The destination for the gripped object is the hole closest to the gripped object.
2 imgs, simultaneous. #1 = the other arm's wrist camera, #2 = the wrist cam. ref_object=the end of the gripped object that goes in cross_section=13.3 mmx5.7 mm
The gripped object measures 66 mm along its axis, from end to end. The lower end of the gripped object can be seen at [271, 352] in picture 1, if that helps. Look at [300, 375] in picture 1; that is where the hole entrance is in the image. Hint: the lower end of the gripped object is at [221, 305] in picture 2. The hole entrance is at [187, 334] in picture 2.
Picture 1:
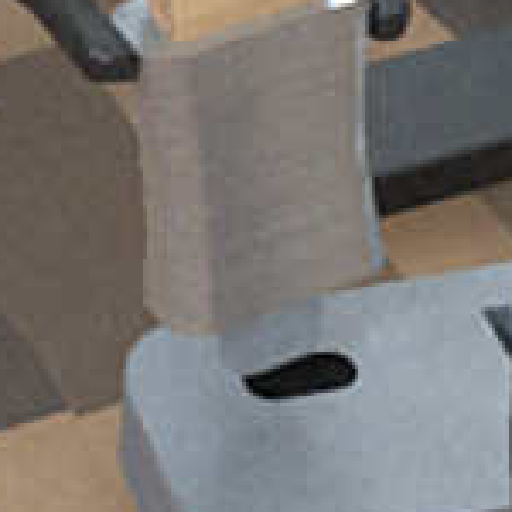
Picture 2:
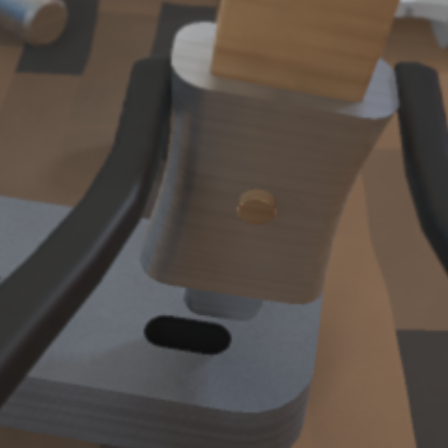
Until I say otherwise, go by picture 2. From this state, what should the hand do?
Swing the gripped object's upper end 7° left and 7° away from the camera, pivoting on its leading end. Roll it 7° clockwise, as seen from its upper end. Shift the gripped object 5.2 mm left and 0.8 mm towards the camera. Then push it straight in.

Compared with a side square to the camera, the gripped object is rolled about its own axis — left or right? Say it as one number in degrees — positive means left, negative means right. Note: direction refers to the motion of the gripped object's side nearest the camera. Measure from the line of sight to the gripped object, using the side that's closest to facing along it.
-9

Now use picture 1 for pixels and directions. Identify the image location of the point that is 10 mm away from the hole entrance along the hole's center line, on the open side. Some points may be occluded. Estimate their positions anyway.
[309, 315]

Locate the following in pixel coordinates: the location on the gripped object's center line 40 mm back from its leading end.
[247, 71]

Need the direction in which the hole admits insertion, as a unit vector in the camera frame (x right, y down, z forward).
[-0.04, 0.72, 0.69]

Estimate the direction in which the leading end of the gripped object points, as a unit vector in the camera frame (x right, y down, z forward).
[0.12, 0.76, 0.64]

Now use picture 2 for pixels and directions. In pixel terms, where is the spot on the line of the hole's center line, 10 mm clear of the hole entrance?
[189, 291]

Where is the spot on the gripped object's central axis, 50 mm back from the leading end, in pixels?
[289, 63]

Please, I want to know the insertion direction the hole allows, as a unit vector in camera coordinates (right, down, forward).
[-0.08, 0.81, 0.59]

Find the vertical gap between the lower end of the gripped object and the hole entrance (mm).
6.4 mm

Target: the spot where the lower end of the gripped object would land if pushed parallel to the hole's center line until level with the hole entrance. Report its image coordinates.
[219, 332]

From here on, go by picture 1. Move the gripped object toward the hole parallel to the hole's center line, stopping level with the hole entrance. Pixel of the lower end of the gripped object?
[266, 391]
